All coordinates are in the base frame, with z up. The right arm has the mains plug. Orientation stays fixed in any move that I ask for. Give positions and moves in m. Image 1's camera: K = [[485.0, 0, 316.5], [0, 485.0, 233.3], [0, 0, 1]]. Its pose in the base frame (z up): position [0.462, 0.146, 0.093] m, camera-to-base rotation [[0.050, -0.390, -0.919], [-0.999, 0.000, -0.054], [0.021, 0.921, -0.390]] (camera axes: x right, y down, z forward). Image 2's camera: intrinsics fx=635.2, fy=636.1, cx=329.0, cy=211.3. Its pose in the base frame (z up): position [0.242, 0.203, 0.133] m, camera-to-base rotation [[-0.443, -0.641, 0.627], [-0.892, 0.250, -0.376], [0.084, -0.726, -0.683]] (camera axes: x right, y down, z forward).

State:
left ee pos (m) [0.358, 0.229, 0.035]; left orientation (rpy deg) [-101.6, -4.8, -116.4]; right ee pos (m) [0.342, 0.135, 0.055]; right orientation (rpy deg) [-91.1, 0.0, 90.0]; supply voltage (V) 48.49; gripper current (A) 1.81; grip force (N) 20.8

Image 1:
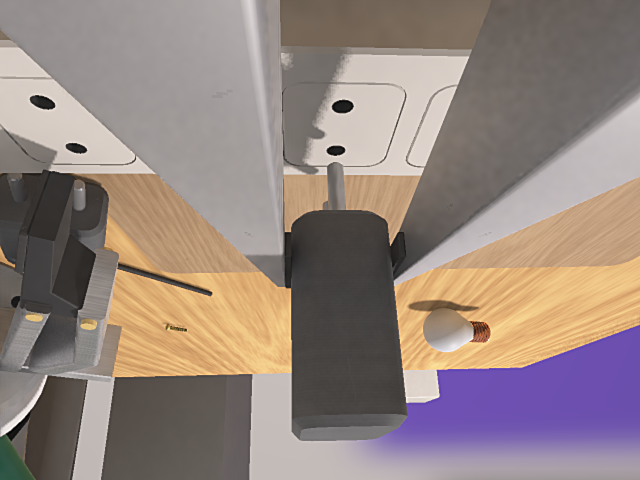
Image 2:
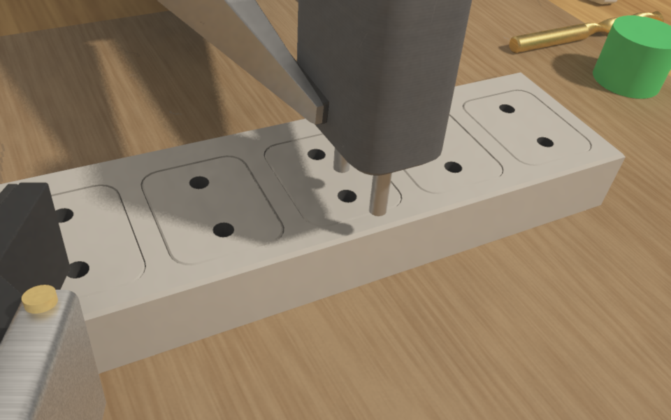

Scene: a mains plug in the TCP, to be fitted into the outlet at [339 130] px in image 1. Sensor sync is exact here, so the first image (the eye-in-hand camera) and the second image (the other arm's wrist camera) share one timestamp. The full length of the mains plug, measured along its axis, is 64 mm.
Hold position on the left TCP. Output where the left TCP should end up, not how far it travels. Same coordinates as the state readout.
[0.358, 0.229, 0.035]

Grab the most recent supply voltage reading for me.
48.49 V
